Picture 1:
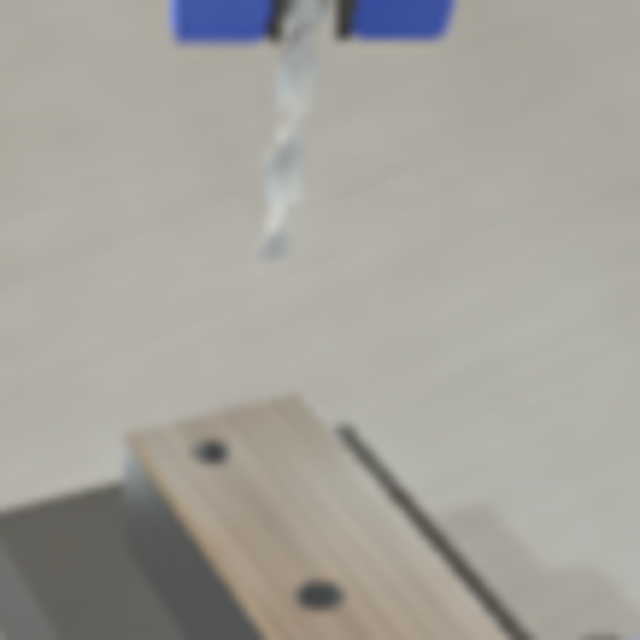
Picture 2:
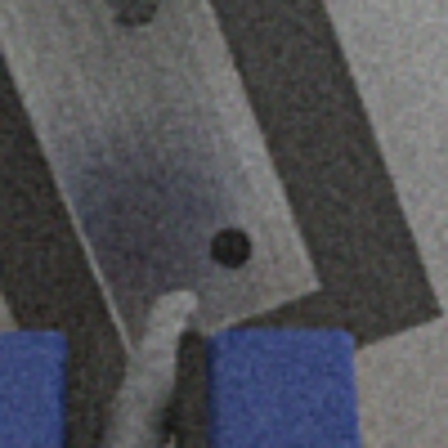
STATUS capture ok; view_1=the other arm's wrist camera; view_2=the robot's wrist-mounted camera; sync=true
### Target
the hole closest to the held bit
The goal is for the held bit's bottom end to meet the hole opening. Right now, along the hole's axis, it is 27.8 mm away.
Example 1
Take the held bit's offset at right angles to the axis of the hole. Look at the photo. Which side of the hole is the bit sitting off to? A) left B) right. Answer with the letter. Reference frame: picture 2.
A

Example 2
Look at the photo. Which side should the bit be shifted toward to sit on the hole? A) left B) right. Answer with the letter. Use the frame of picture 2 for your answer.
B

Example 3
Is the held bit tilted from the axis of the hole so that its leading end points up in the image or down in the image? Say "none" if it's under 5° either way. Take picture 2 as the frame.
none

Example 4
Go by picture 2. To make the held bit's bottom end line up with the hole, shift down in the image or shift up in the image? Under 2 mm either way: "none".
none

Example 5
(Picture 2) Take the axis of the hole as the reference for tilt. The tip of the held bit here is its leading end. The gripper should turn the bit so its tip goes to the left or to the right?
So the tip goes to the left.
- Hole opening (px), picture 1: (210, 452)
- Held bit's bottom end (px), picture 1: (272, 255)
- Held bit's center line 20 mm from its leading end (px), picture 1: (293, 100)
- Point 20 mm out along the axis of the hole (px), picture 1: (210, 313)
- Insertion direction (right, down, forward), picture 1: [0.03, 0.83, 0.56]
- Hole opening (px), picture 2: (231, 248)
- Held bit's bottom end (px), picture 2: (176, 304)
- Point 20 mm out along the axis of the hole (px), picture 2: (244, 286)
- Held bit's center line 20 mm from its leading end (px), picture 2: (159, 362)
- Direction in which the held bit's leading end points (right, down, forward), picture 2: [0.11, -0.18, 0.98]
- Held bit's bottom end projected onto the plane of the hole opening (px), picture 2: (169, 248)
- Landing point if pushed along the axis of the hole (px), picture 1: (270, 451)
